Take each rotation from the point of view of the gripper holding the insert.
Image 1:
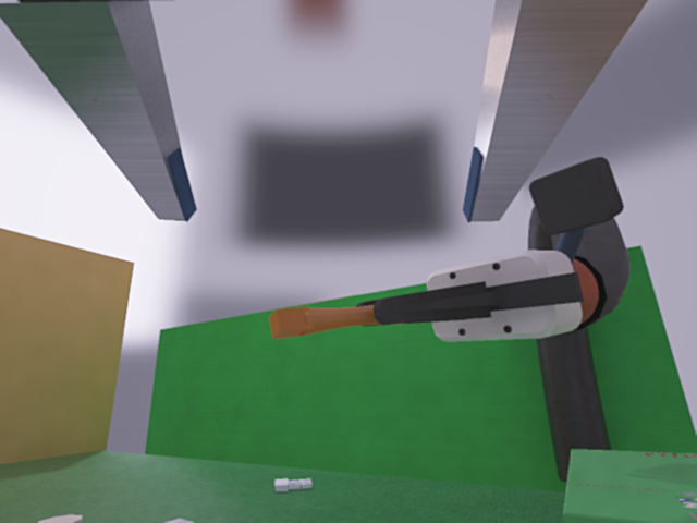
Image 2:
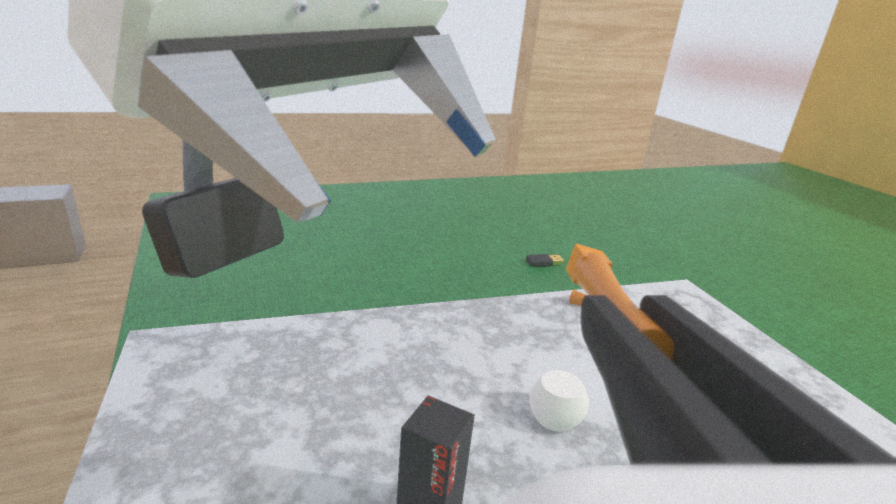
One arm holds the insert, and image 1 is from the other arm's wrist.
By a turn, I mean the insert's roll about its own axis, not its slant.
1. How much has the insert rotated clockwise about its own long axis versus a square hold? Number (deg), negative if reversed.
16
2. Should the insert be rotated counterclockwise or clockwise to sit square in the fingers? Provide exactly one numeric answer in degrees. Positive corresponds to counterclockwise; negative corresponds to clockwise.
16
